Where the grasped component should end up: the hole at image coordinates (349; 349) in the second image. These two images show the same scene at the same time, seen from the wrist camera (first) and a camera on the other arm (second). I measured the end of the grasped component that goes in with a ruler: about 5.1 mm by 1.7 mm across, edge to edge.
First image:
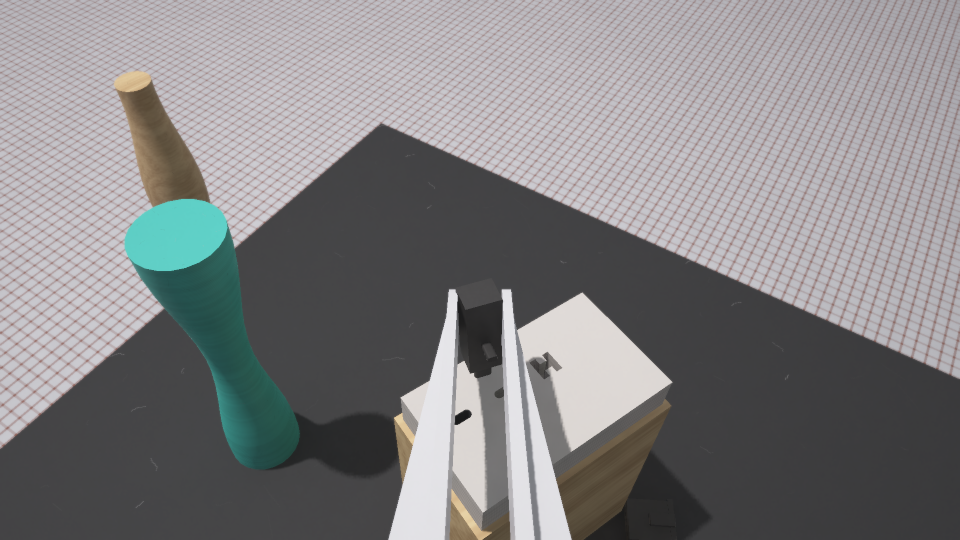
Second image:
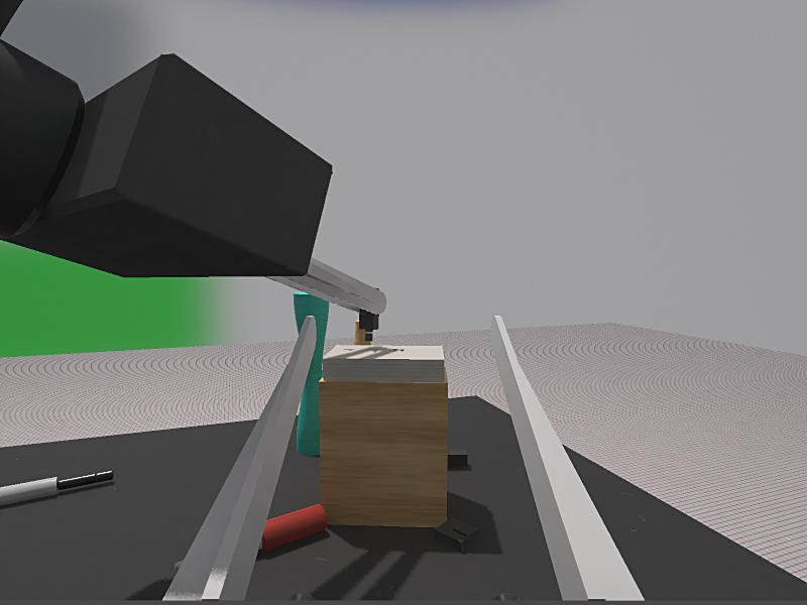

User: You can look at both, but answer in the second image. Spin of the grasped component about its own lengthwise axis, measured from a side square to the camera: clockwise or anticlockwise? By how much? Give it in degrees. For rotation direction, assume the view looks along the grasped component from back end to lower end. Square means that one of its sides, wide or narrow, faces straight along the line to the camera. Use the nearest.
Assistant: Can't tell exactly from this view: probably between 40° clockwise and 16° anticlockwise. I'd look again from closer, or from another side.

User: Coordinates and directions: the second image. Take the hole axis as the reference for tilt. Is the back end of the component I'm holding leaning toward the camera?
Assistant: No.

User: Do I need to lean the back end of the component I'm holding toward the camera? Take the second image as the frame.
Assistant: Yes.

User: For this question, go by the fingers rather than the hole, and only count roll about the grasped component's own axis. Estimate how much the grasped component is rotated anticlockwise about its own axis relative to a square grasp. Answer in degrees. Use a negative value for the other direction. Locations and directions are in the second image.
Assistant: 19

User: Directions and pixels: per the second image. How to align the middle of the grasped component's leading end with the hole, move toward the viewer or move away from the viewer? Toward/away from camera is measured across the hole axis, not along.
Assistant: toward

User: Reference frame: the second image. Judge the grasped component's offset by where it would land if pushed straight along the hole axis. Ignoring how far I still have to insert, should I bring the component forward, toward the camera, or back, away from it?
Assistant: I should bring it forward.

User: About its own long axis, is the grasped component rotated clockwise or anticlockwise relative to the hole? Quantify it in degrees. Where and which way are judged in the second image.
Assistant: clockwise, 16°

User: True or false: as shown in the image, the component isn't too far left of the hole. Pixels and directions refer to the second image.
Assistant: True

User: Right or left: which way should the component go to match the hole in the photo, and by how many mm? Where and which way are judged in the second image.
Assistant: Left, 11.7 mm

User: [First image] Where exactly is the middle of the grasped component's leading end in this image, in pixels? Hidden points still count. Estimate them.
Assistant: (482,374)

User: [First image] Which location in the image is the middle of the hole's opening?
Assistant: (461,417)

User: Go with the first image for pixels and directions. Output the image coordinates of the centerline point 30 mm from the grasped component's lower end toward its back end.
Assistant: (479,298)

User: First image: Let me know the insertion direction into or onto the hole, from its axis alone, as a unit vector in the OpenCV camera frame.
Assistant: [-0.03, 0.64, 0.76]

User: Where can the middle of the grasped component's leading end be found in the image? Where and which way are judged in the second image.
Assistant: (368,341)

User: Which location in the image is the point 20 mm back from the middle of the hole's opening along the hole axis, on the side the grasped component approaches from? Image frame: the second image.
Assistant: (348,316)

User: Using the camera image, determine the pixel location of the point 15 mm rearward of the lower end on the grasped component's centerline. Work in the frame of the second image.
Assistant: (369,316)

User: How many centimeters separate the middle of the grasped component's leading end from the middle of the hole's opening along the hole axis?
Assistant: 0.42 cm

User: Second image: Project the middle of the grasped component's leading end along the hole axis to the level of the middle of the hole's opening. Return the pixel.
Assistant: (368,348)

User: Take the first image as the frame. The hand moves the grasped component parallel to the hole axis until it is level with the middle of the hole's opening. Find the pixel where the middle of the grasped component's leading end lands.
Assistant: (482,382)

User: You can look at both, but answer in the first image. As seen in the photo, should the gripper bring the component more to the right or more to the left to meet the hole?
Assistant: It should bring it more to the left.

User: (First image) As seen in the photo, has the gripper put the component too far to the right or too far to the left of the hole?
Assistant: It has put it too far to the right.
